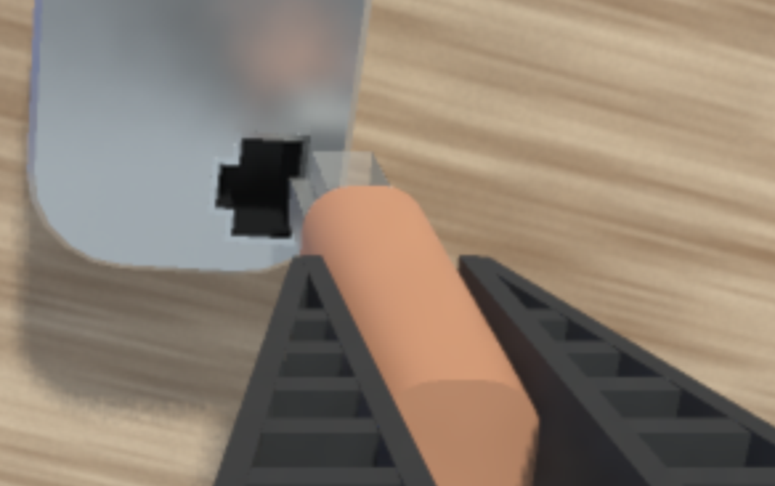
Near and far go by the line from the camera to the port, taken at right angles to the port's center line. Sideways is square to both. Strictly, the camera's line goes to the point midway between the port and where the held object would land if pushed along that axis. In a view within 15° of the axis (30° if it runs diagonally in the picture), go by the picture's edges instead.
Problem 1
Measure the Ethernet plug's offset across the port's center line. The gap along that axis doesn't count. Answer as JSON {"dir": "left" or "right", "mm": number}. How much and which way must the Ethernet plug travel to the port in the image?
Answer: {"dir": "left", "mm": 7.2}

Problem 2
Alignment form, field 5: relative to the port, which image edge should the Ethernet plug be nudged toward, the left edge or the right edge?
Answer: Left edge

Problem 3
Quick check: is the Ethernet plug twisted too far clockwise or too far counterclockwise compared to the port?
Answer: counterclockwise

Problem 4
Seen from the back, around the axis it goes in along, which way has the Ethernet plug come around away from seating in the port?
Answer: Counterclockwise

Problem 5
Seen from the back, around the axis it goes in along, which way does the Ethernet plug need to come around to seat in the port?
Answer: Clockwise
